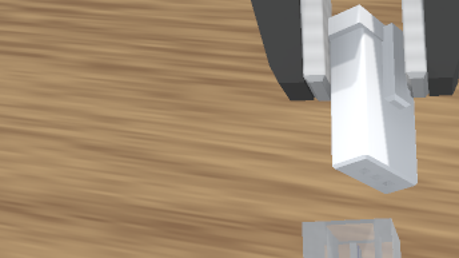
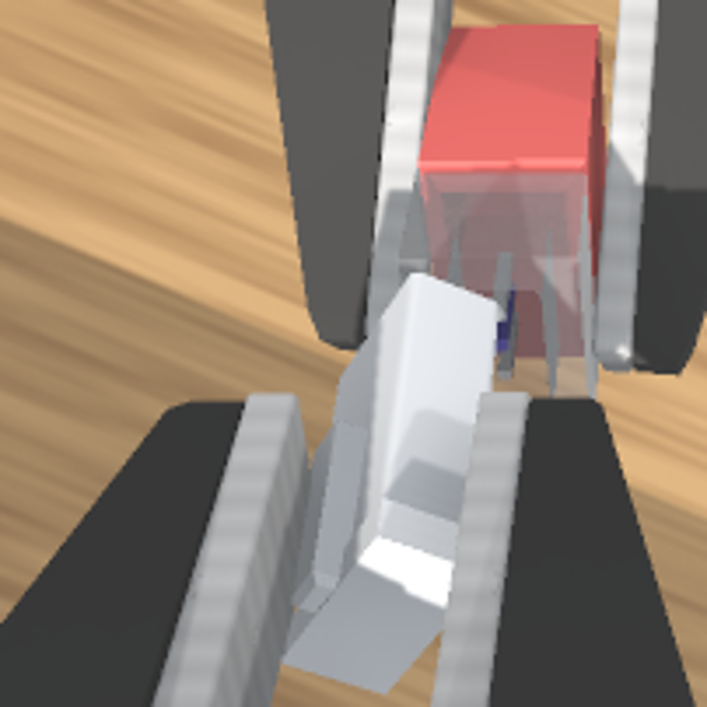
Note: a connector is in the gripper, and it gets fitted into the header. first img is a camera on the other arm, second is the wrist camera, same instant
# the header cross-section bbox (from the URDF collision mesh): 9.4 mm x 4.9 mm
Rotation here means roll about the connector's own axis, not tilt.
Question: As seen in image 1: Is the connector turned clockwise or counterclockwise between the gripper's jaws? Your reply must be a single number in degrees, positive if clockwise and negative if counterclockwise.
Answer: -32

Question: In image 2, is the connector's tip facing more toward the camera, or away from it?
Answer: away

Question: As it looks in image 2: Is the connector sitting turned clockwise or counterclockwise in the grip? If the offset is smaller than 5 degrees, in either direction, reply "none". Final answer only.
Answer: clockwise

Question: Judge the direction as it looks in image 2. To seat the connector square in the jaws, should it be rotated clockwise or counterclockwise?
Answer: counterclockwise

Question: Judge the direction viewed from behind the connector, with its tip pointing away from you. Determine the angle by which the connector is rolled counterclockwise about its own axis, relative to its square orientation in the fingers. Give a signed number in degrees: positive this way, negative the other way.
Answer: -32
